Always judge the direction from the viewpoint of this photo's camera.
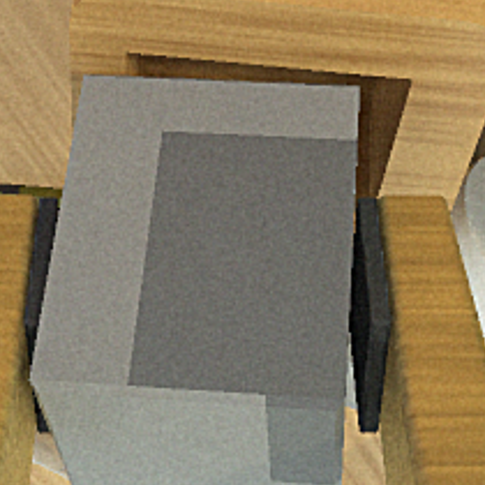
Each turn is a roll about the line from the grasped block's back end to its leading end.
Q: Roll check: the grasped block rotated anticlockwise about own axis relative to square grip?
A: yes
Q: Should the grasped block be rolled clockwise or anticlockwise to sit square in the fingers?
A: clockwise
